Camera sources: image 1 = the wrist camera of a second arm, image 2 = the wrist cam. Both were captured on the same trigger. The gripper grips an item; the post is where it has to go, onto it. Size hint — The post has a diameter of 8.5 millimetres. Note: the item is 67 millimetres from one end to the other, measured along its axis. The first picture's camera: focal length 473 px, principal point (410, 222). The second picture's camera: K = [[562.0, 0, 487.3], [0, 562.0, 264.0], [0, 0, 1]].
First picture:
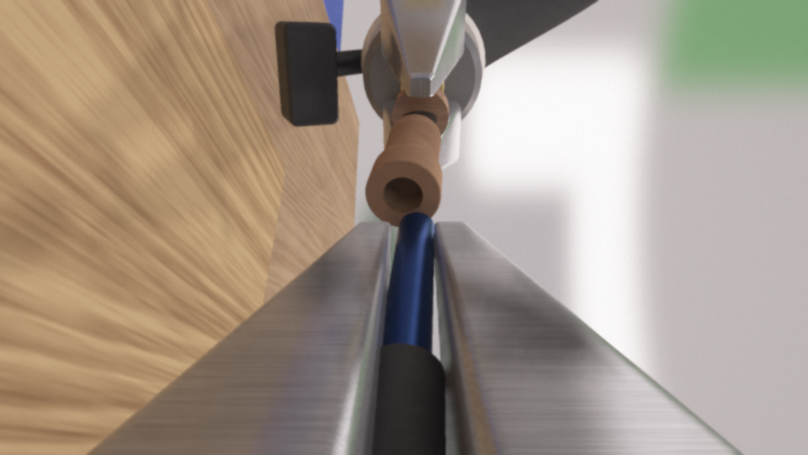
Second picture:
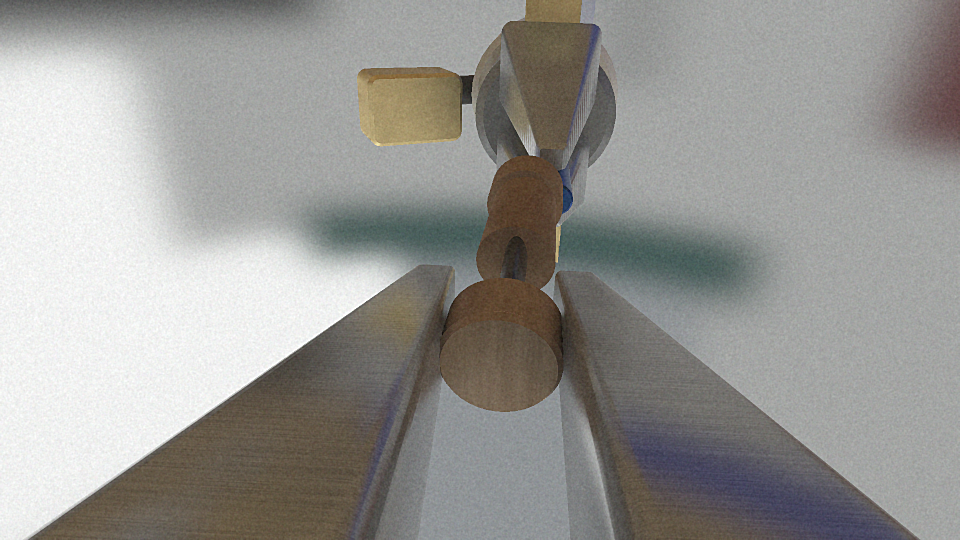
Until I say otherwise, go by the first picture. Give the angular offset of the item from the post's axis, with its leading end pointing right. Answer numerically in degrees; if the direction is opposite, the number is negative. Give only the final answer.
-1
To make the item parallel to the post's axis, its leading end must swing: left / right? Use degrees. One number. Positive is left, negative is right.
-1
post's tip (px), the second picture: (556, 200)
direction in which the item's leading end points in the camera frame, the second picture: [0.12, -0.51, 0.85]
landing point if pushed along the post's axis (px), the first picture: (402, 198)
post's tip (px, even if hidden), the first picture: (416, 227)
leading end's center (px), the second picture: (527, 188)
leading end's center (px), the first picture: (402, 195)
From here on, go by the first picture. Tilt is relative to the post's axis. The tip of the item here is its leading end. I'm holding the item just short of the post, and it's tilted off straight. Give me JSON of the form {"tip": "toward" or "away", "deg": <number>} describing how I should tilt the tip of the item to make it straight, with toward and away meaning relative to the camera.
{"tip": "toward", "deg": 3}
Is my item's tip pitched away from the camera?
Yes.
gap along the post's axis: 1.4 mm
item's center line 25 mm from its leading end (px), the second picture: (519, 235)
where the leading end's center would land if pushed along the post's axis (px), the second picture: (527, 186)
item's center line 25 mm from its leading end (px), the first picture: (412, 154)
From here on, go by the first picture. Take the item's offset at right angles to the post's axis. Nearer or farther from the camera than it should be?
nearer
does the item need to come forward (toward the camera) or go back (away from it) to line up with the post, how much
back, 6.9 mm
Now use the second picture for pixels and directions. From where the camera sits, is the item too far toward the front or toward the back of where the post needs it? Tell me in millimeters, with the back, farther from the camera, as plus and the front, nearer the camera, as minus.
-3.9 mm
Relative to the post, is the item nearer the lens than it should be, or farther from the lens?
Nearer
